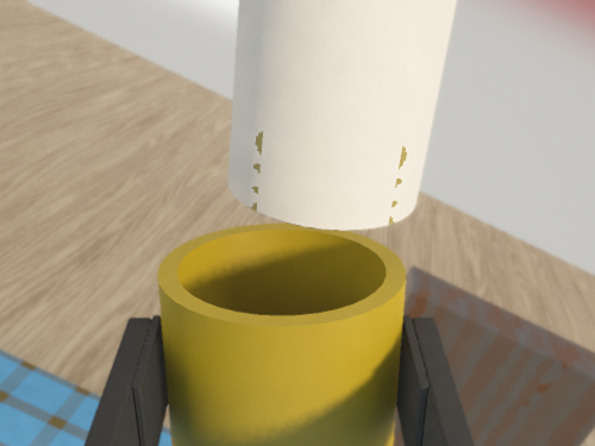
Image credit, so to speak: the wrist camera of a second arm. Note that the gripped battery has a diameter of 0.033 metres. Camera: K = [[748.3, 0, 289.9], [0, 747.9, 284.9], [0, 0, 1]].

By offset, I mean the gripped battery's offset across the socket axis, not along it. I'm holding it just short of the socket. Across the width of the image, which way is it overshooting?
To the right.

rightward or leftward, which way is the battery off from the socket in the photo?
rightward

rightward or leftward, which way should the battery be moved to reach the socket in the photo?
leftward

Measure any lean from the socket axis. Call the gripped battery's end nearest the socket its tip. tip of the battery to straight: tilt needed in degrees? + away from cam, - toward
-5°

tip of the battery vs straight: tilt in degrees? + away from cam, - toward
+5°

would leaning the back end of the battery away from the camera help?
yes

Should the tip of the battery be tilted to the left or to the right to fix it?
The tip should be tilted to the right.

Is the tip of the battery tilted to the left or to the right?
The tip is tilted to the left.

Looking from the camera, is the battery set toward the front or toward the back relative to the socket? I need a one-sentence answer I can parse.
It is set toward the back.
